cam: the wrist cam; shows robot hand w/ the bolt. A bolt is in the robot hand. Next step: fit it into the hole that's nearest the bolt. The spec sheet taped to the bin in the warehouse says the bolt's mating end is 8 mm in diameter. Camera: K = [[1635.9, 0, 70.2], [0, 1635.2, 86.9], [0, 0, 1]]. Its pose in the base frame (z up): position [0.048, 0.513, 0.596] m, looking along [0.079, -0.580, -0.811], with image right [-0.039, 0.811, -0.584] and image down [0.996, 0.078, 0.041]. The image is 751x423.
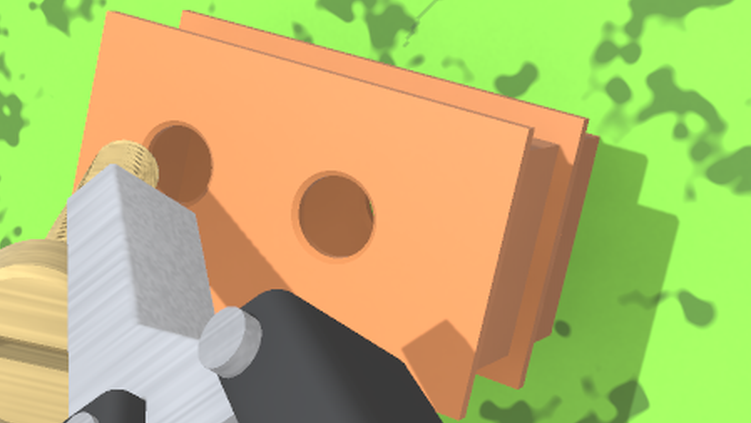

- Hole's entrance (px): (175, 164)
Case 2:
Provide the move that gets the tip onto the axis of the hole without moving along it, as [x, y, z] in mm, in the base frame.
[-0.4, 1.7, 0.0]
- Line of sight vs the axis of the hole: 32 degrees
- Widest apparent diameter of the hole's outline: 78 px
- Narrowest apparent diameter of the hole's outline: 66 px
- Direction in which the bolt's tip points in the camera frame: [0.19, -0.24, 0.95]
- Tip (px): (126, 171)
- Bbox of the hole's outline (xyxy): [143, 126, 209, 203]
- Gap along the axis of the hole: 0.0080 m
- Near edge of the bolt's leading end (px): (157, 163)
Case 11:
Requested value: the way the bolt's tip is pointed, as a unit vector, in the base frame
[-0.17, -0.42, -0.89]
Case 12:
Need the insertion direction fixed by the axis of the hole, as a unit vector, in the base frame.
[0.00, 0.00, -1.00]
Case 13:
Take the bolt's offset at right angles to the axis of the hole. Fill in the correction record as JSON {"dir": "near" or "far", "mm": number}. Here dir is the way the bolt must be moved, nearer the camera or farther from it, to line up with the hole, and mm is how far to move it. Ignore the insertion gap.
{"dir": "near", "mm": 1.7}
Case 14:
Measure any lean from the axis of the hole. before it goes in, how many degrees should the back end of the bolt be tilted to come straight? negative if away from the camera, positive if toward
-22°
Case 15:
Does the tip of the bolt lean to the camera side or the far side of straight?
It leans to the far side, by 22°.
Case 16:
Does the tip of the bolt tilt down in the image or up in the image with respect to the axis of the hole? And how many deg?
Up, 15 degrees
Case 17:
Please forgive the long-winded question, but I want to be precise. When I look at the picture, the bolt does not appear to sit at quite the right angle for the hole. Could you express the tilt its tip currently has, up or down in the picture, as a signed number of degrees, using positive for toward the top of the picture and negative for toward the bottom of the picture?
+15°
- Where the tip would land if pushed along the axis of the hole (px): (163, 166)
